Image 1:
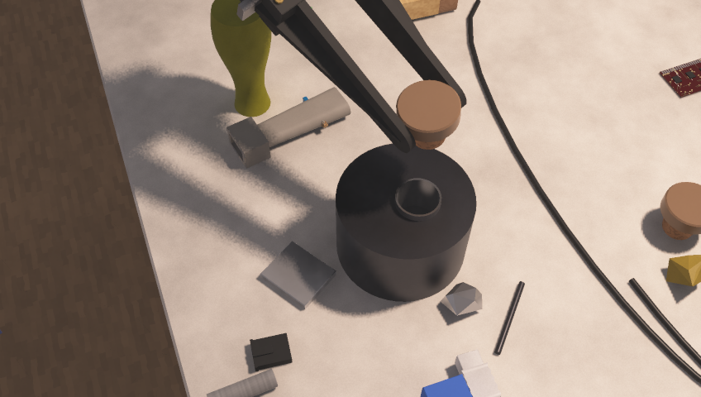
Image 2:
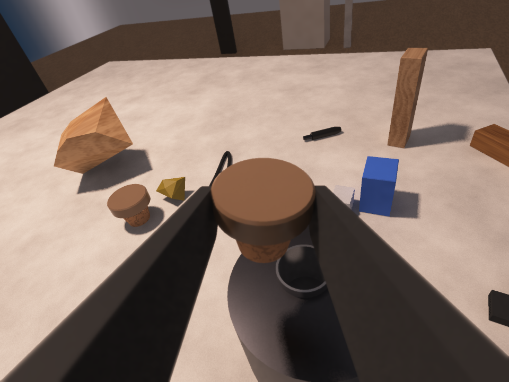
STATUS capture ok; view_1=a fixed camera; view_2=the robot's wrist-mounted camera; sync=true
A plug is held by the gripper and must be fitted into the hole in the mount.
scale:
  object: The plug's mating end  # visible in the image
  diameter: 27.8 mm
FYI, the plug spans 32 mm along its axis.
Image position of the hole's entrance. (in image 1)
(418, 197)
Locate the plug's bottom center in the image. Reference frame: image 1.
(428, 134)
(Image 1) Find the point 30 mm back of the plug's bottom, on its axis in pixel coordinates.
(428, 107)
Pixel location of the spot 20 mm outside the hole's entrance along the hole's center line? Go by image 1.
(420, 179)
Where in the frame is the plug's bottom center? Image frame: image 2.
(263, 242)
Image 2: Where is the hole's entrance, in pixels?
(303, 266)
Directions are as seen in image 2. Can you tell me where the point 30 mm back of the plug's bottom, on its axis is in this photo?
(262, 190)
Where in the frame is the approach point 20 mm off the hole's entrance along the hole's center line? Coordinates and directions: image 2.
(301, 243)
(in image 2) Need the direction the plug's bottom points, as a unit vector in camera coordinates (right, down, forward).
[0.02, 0.77, 0.64]
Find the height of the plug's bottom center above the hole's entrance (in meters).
0.0390 m
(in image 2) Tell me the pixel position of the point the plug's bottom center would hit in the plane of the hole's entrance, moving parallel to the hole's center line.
(273, 290)
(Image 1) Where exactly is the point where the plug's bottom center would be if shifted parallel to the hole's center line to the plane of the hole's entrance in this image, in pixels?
(423, 171)
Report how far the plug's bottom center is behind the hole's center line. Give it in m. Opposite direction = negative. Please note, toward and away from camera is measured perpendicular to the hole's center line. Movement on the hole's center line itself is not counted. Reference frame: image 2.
-0.0119
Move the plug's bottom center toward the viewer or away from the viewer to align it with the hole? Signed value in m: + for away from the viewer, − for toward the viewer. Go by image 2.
0.0119
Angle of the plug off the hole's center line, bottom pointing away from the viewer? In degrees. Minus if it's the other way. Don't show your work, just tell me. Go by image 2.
0
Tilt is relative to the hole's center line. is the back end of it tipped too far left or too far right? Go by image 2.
right
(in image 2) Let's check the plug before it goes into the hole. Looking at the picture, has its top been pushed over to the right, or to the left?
Right
